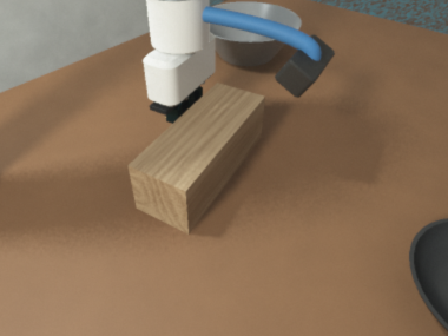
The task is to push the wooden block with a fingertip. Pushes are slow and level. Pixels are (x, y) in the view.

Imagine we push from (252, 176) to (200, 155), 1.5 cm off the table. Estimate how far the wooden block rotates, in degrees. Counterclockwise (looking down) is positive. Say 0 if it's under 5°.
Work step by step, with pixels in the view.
In the view, it goes mostly left.
The center of mass is at (204, 148). Projected to the push's height, it's at (204, 157).
The push's line passes through the center of mass.
Pushing left, through the center of mass, slides it with almost no turn.
Answer: 0
